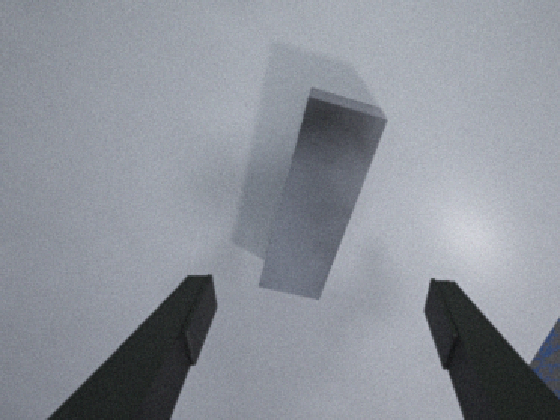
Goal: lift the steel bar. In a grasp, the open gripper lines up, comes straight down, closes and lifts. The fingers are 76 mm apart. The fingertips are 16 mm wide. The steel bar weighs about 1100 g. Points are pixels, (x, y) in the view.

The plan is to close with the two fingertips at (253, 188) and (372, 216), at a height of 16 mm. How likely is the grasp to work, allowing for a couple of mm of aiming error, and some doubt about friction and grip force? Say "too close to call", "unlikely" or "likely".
likely
